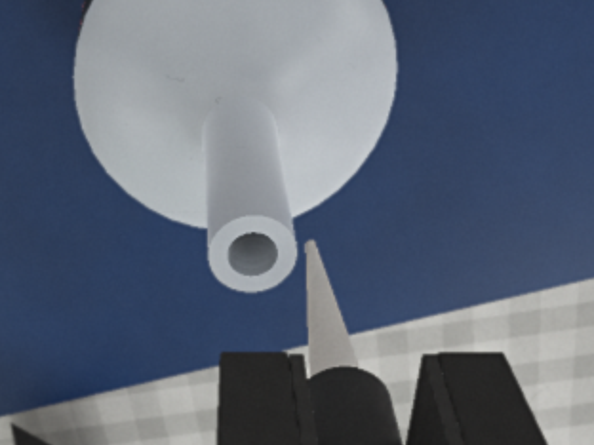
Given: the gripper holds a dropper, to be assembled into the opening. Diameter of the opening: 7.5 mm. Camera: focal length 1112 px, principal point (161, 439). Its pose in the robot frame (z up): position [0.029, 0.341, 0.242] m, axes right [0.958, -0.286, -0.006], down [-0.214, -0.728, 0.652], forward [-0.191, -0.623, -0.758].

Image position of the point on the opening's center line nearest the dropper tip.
(256, 295)

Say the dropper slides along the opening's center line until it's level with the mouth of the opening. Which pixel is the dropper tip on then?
(303, 205)

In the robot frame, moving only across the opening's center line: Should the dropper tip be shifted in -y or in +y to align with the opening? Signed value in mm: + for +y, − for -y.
-5.8

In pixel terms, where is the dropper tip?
(310, 244)

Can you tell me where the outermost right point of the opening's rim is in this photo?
(277, 250)

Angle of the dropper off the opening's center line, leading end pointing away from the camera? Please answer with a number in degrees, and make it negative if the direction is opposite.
+6.4

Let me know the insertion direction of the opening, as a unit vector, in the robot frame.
[0.00, 0.00, -1.00]

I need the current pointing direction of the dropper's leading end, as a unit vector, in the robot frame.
[-0.01, -0.11, -0.99]

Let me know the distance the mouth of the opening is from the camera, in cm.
16.6 cm

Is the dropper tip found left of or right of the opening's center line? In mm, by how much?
right, 8.2 mm

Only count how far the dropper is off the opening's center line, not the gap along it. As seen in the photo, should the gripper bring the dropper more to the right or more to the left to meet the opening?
It should bring it more to the left.

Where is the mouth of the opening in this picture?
(252, 254)

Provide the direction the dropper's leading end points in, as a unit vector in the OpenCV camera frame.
[0.03, -0.57, 0.82]

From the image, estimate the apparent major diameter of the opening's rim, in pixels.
51 px

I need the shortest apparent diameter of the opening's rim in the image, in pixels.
43 px

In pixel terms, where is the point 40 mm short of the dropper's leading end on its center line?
(340, 404)

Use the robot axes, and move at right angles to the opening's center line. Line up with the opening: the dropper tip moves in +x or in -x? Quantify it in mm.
-x, 8.8 mm

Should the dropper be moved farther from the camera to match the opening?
Yes

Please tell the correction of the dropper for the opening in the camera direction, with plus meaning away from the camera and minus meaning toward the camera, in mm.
+6.7 mm

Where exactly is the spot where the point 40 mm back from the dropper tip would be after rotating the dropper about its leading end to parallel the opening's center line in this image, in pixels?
(346, 436)

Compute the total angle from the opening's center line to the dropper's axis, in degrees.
6.4 degrees
